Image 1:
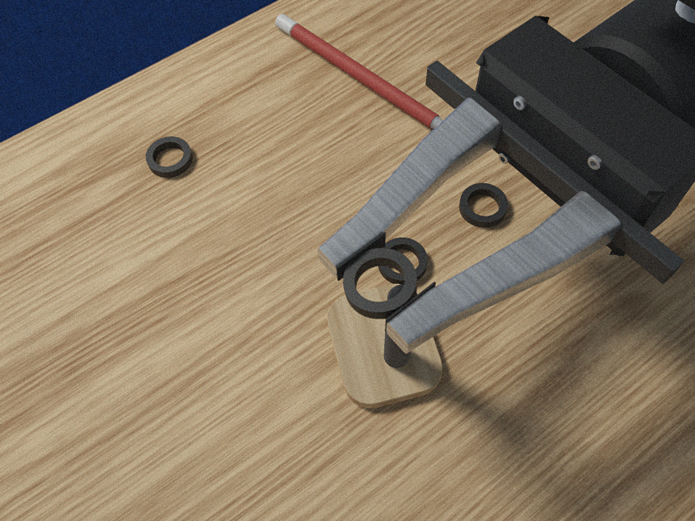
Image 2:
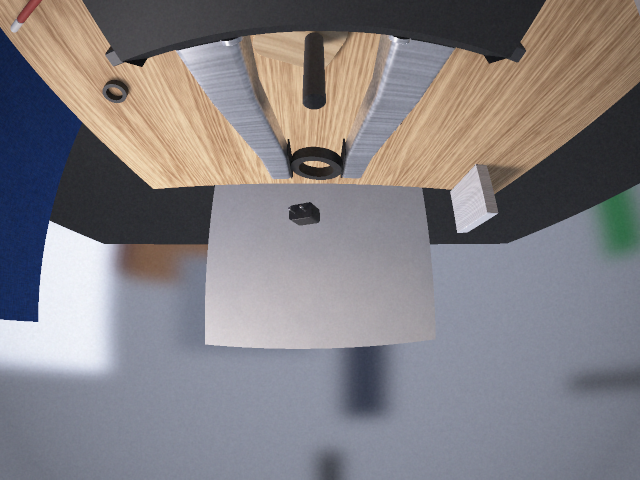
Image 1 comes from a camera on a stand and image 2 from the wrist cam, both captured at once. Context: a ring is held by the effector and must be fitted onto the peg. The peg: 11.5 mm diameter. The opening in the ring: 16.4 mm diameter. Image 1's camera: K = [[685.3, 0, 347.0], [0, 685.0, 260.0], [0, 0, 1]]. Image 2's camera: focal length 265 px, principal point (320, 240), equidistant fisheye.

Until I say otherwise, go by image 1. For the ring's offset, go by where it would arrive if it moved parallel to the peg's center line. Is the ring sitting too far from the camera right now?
No
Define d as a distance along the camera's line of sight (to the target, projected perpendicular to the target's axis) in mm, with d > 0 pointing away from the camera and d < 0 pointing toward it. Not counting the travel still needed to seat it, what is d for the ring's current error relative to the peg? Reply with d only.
-9.5
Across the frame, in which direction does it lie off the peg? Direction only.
left
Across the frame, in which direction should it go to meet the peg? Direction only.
right
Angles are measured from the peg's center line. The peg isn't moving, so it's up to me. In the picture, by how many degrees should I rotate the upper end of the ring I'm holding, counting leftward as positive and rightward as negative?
-6°
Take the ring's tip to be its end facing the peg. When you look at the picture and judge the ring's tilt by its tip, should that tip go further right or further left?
The tip should go further left.
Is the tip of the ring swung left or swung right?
It's swung right.
